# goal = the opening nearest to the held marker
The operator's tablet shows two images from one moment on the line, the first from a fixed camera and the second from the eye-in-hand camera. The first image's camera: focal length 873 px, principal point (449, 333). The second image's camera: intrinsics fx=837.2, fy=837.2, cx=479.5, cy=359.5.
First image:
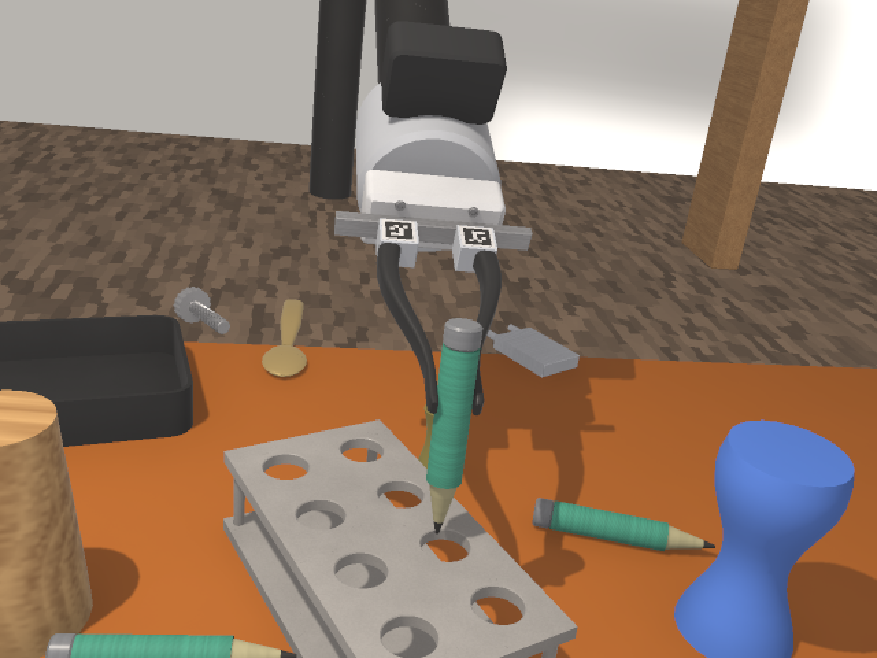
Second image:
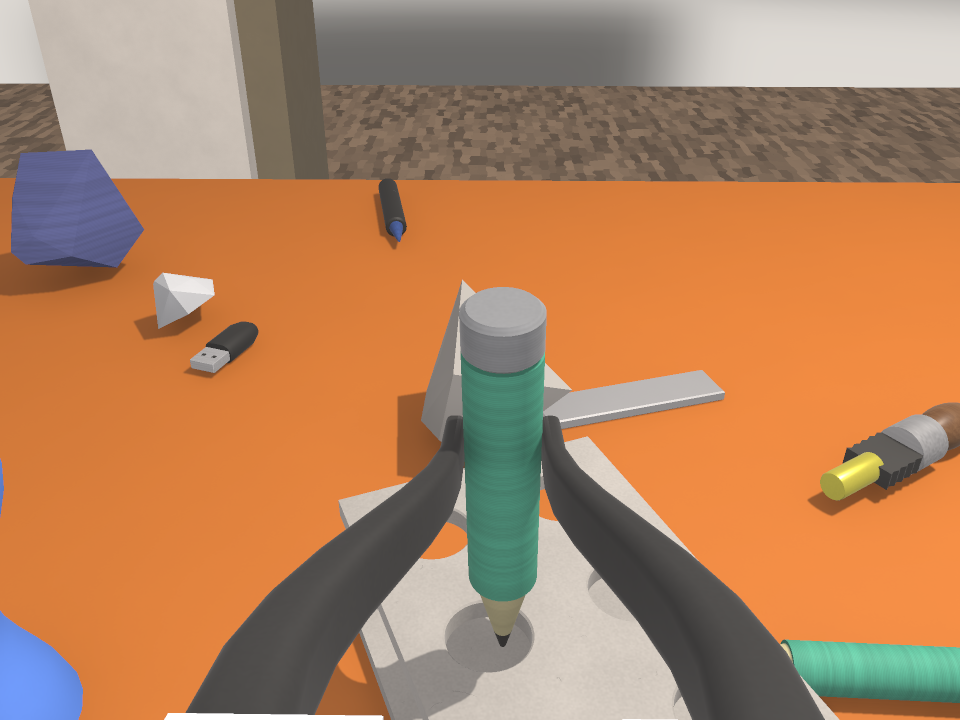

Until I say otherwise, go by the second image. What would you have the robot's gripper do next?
Tilt the held marker's top 5 degrees to the far side, pivoting on its bottom. Shift the held marker 3.2 mm left and 4.4 mm to the far side. Then guide it straight in.
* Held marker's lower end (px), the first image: (436, 533)
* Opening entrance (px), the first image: (445, 544)
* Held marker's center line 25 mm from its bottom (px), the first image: (444, 477)
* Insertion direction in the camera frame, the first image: [-0.11, 0.90, 0.41]
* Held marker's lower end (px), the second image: (502, 644)
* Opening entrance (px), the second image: (488, 634)
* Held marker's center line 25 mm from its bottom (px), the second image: (502, 569)
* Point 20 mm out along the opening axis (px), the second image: (489, 570)
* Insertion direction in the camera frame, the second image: [0.00, 0.86, 0.51]
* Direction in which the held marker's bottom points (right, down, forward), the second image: [0.02, 0.81, 0.59]
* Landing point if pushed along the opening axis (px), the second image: (502, 650)
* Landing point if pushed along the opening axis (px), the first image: (436, 537)
